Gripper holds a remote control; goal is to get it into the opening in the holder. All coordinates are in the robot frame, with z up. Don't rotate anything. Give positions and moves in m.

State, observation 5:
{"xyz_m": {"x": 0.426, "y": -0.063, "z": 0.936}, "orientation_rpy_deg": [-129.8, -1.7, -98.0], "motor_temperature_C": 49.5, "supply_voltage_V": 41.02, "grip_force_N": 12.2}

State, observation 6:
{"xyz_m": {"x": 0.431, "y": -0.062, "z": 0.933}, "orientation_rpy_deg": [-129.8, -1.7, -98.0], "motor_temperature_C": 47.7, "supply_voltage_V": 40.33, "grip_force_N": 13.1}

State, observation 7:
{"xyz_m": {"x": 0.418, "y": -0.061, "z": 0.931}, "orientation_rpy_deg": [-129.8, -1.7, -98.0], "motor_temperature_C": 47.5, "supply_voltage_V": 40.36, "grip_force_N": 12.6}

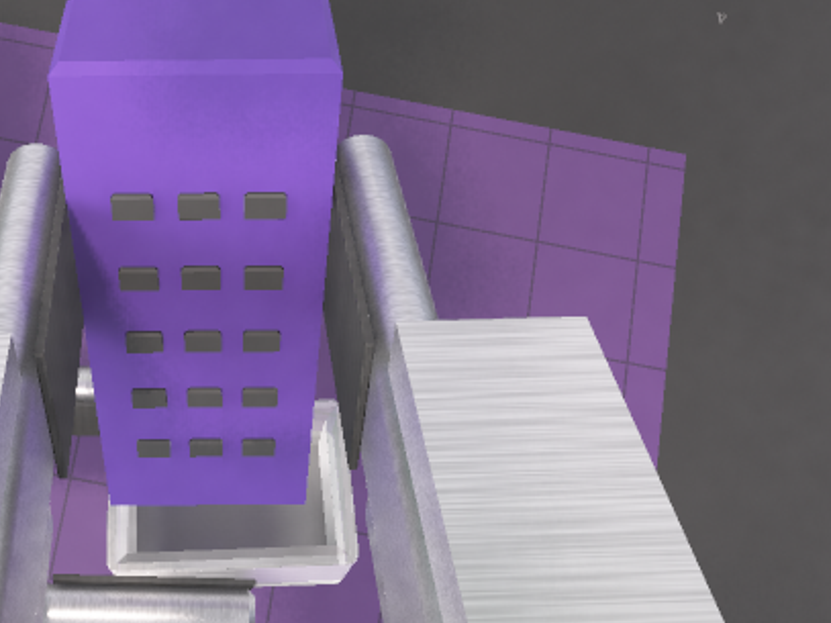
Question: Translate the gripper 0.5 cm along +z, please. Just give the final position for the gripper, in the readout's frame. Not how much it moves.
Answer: {"x": 0.418, "y": -0.061, "z": 0.936}
